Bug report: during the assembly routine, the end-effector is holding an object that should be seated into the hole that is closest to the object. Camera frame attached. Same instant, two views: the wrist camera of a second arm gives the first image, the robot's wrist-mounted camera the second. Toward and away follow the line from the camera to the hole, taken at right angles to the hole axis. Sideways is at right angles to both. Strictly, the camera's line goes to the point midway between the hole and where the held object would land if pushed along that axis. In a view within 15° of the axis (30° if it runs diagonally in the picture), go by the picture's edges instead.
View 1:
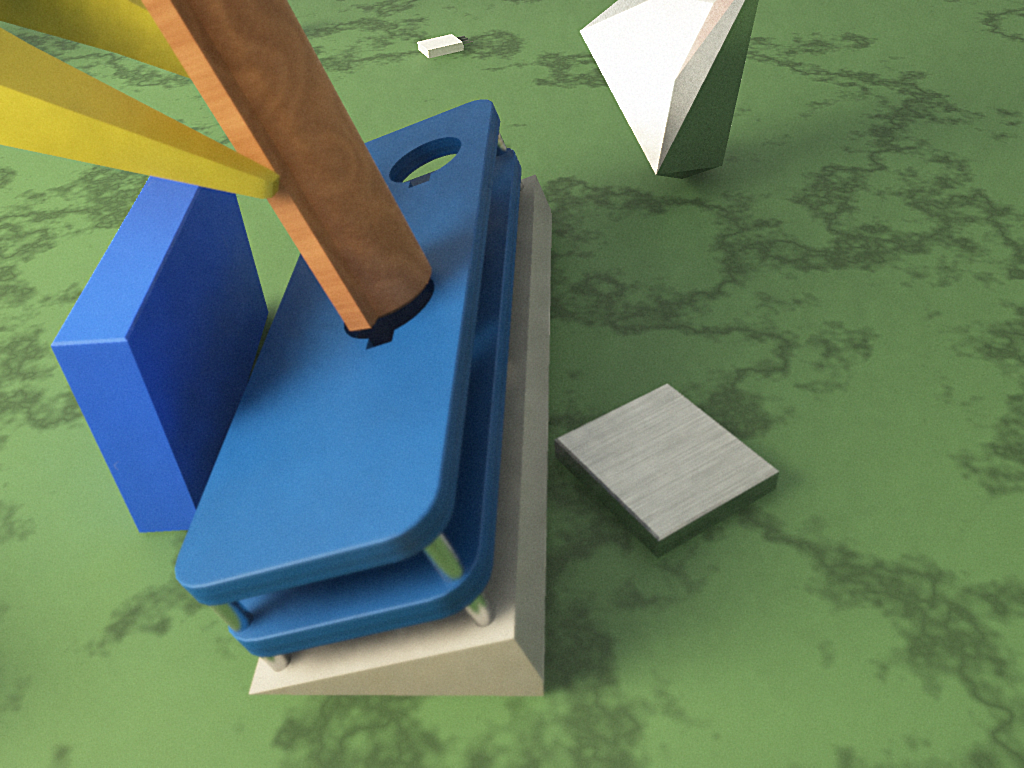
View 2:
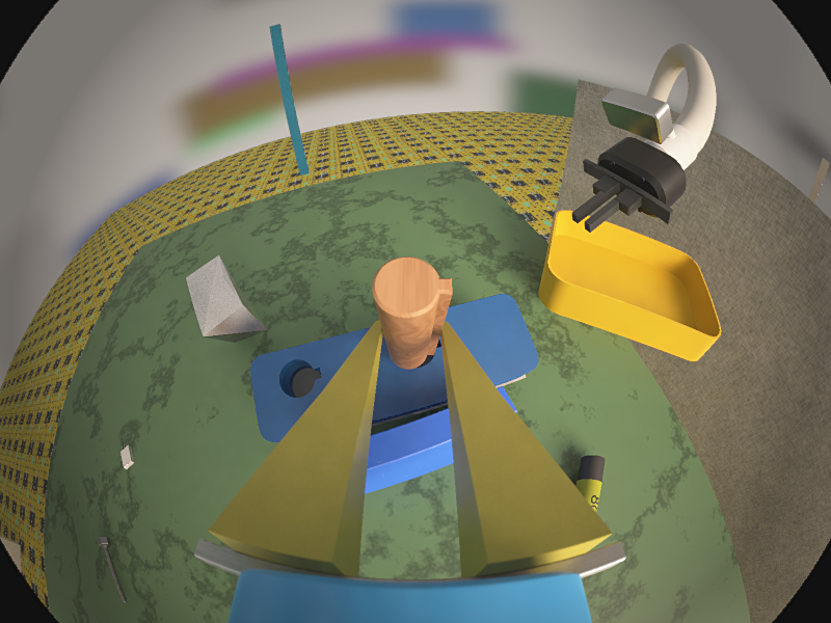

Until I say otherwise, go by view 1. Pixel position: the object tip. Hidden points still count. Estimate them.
[389, 292]
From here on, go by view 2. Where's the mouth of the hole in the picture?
[415, 348]
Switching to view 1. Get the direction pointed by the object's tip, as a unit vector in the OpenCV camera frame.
[0.39, 0.74, 0.55]
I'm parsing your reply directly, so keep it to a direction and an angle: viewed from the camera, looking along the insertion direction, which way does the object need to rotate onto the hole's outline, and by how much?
counterclockwise 17°
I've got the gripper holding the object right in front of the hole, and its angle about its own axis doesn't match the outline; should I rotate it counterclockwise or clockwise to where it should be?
Rotate it 17° counterclockwise.
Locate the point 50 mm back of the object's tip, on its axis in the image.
[290, 121]
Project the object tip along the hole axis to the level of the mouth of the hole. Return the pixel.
[390, 293]
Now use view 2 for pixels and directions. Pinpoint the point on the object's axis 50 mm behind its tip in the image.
[407, 324]
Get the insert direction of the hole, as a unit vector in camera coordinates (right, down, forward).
[-0.05, 0.40, 0.92]
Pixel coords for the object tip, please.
[408, 350]
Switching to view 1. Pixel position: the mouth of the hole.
[388, 305]
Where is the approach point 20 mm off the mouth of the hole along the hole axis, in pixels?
[350, 242]
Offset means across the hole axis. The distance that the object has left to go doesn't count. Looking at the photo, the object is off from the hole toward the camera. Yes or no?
No
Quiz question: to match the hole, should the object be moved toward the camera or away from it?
Toward it
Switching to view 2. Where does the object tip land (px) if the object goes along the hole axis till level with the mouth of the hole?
[408, 350]
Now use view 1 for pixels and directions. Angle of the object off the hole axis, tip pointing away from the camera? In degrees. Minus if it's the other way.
-2
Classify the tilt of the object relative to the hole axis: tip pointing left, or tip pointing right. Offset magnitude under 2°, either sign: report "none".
none
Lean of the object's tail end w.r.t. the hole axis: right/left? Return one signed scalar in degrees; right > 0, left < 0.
1
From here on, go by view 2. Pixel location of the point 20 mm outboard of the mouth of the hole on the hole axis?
[417, 338]
